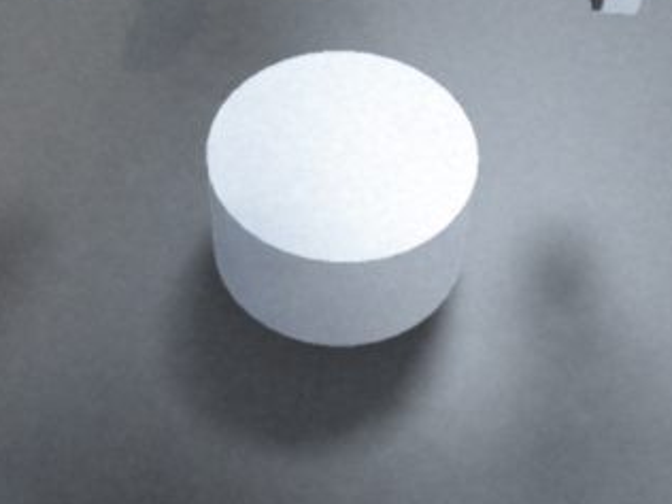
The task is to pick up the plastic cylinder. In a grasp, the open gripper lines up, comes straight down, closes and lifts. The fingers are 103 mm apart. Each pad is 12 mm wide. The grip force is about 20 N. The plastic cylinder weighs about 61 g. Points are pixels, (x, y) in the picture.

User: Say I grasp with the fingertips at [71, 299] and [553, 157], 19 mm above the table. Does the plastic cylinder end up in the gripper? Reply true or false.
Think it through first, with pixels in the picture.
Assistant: Way in: clear.
The fingers overlap it by 11 mm from their tips.
Width at the pads: 53 mm
Once gripped, the pads press on it about 10° from head-on.
Weight: about 61 g
Center of mass: [340, 195], 9 mm horizontally from the middle of where it's gripped
The pads can hold that.
Answer: true
